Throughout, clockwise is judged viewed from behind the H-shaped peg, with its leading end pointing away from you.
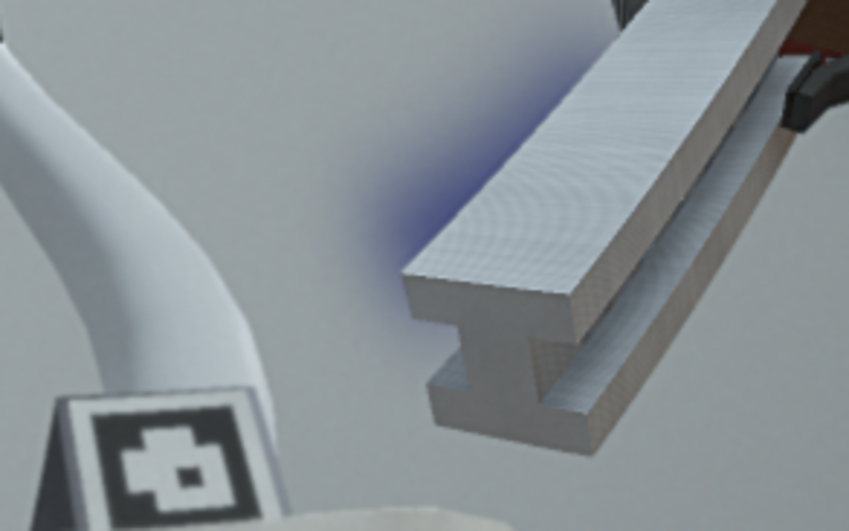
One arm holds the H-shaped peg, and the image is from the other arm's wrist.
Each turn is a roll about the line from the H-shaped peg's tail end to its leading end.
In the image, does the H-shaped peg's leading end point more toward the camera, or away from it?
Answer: Toward
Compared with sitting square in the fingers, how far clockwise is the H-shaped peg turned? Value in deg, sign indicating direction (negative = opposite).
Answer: 15.7
